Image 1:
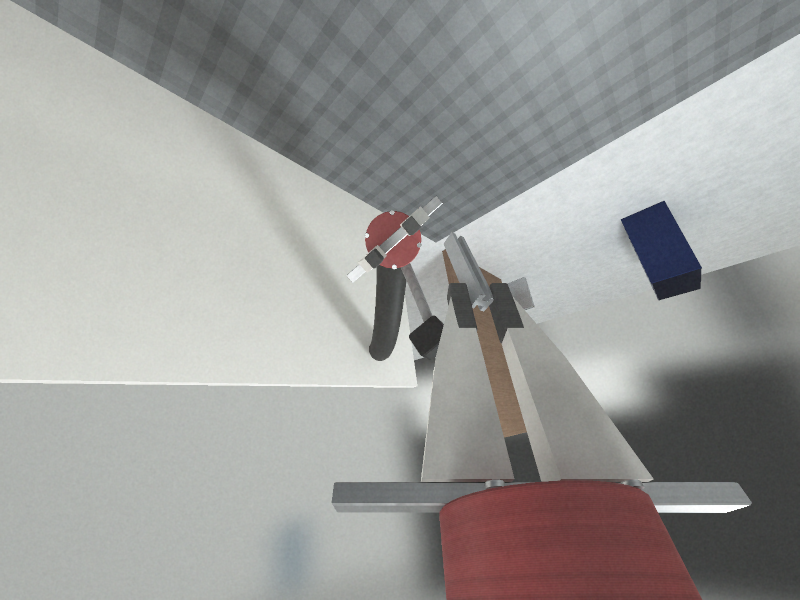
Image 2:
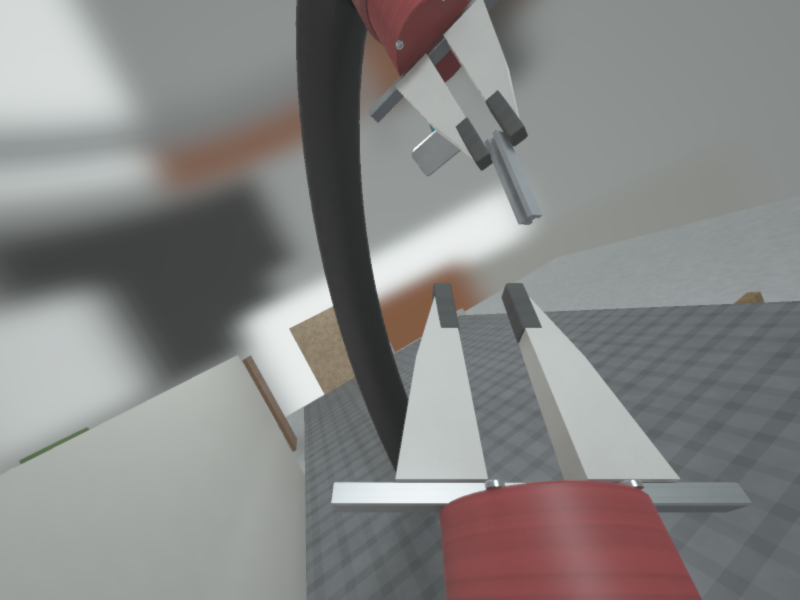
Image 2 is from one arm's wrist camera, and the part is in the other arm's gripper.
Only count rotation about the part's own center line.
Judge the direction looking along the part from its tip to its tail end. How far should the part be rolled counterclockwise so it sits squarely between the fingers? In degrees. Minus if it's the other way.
-27
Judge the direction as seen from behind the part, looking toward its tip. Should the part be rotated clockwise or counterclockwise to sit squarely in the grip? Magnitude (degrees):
counterclockwise, 27°
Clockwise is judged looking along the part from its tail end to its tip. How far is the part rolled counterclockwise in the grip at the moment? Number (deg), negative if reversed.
-27
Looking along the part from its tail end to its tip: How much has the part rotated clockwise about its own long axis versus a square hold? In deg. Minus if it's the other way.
27
